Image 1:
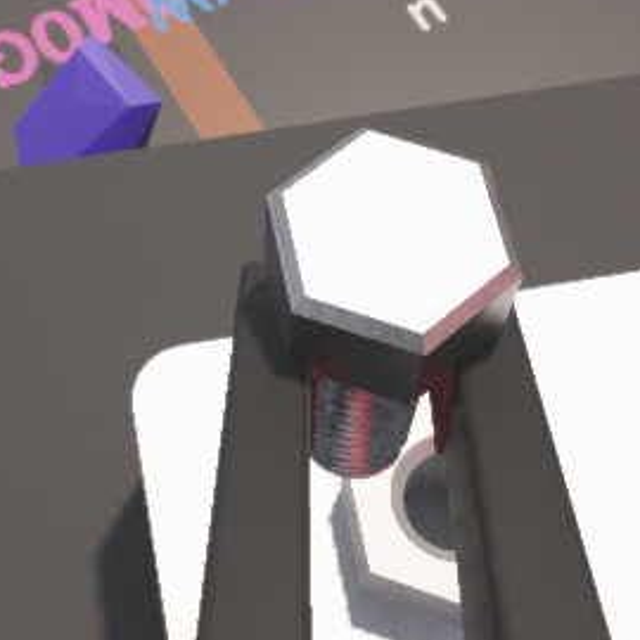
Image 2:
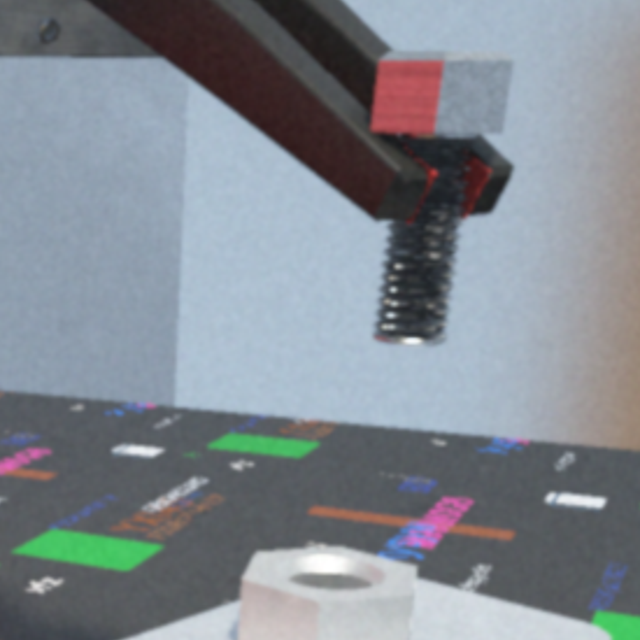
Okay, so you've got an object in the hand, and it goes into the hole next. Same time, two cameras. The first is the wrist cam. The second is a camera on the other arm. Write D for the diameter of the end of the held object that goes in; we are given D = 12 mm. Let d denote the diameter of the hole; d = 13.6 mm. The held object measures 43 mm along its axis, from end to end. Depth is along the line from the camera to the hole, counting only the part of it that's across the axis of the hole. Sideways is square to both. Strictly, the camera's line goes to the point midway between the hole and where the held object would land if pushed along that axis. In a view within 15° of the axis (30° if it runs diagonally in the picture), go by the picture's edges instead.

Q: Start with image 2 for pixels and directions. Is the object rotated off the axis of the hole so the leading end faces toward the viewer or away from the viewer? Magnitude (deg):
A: Away, 2°
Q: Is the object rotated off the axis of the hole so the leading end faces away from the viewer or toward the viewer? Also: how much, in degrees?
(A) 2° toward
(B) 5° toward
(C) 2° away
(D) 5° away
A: C
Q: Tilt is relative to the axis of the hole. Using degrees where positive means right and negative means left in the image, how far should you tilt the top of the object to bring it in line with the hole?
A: -2°
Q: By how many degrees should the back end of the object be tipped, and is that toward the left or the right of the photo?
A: 2°, toward the left.
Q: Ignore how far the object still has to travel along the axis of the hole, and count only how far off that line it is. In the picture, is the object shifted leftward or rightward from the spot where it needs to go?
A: It's shifted rightward.
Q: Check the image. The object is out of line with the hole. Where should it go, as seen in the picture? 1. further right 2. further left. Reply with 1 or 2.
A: 2
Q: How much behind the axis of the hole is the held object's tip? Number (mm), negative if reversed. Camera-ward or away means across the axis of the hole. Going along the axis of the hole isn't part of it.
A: 14
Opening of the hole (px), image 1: (457, 496)
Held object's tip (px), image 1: (352, 429)
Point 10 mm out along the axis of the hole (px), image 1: (468, 472)
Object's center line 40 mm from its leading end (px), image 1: (390, 246)
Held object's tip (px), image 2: (408, 339)
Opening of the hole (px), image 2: (330, 572)
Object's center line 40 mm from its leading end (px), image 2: (444, 73)
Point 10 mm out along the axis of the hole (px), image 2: (335, 513)
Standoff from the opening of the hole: 36 mm
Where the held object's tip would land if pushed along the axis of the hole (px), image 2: (387, 551)
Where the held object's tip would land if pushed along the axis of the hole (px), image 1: (331, 522)
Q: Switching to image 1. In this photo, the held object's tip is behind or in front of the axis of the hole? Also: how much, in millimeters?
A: In front, 9 mm
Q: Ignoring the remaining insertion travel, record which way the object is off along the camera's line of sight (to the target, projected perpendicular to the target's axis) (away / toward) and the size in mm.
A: Toward, 9 mm
